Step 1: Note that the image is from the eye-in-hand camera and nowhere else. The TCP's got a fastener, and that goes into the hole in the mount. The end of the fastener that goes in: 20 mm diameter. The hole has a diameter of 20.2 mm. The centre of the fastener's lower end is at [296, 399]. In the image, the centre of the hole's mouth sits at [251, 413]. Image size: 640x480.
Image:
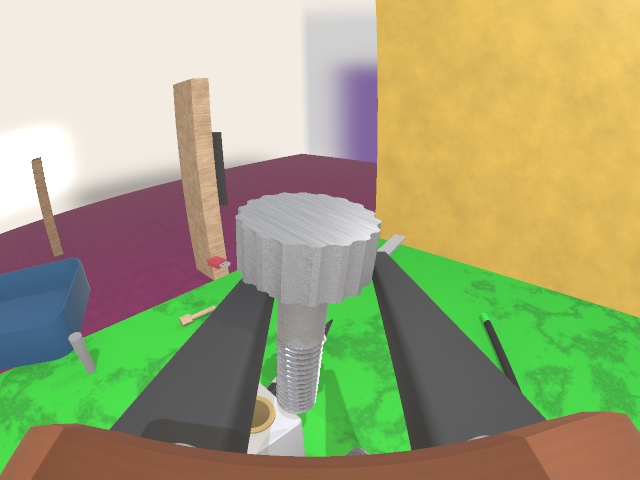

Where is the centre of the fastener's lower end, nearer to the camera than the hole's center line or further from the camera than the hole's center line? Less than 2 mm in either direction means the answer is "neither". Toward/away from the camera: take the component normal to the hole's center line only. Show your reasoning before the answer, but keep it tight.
Leading end at [296, 399], hole at [251, 413]
Gap along the axis ≈ 16.0 mm
Pushed straight in, it lands at [298, 417]
Its miss has a component of 11.0 px nearer to the camera
Scale that way ≈ 1.45 px/mm
Offset = 11.0 / 1.45 = 7.6 mm
=> Nearer
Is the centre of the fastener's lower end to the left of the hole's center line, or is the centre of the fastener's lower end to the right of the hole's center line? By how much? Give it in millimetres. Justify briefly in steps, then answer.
Leading end at [296, 399], hole at [251, 413]
Gap along the axis ≈ 16.0 mm
Pushed straight in, it lands at [298, 417]
Its miss has a component of 45.0 px to the right
Scale that way ≈ 1.87 px/mm
Offset = 45.0 / 1.87 = 24.1 mm
=> Right, 24.1 mm
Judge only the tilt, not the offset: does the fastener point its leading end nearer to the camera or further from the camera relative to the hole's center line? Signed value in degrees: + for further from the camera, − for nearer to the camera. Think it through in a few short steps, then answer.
Leading end at [296, 399]
50 mm back along its center line: [301, 325]
If it were straight, that would be at [288, 322]
The difference has a component of 4.4 px nearer to the camera
At about 1.55 px/mm, that's 4.4 / 1.55 = 2.8 mm
Its top leans asin(2.8 / 50) = 3° that way, so its leading end points further from the camera
=> 3
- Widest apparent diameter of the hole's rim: 37 px
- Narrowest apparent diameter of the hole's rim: 28 px
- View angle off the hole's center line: 37 degrees
